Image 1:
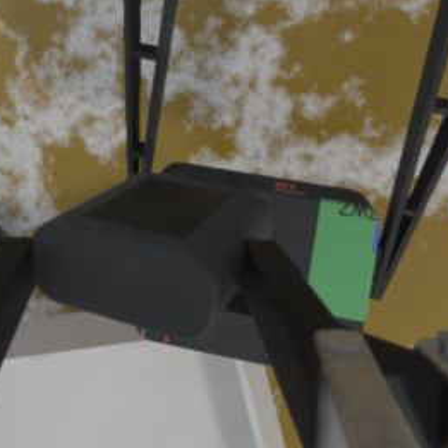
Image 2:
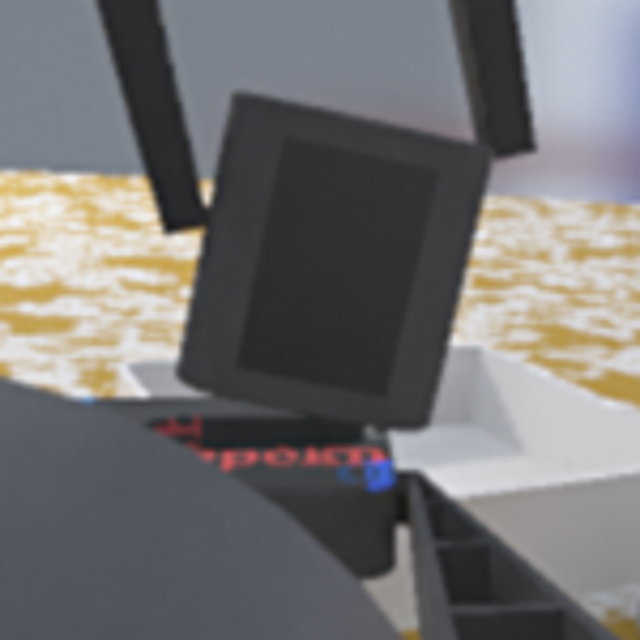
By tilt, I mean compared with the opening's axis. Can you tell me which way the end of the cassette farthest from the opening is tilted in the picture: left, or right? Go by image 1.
Left

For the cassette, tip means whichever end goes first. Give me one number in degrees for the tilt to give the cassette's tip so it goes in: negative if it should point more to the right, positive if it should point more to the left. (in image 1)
+13°

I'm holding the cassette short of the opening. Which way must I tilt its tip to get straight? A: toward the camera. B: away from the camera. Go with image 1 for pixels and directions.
B

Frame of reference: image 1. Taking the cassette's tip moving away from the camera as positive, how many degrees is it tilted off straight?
-3°

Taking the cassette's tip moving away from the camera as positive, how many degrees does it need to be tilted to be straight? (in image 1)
3°

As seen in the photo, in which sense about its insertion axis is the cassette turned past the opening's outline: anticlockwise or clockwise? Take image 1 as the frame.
anticlockwise

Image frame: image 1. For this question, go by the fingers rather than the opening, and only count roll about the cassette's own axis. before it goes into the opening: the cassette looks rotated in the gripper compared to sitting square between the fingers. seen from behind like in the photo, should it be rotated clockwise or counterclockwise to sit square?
counterclockwise

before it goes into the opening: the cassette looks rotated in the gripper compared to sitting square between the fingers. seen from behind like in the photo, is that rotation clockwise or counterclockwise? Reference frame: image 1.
clockwise

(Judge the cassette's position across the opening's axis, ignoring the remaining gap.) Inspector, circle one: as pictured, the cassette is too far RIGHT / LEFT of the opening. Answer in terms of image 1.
Left

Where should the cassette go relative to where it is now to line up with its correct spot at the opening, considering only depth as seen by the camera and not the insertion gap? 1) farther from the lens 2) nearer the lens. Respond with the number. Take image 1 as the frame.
1

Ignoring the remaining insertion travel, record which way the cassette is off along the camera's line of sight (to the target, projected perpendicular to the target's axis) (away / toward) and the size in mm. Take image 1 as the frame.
Toward, 19.4 mm

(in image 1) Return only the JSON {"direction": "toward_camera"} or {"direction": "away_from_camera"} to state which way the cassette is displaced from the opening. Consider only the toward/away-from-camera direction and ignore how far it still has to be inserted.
{"direction": "toward_camera"}
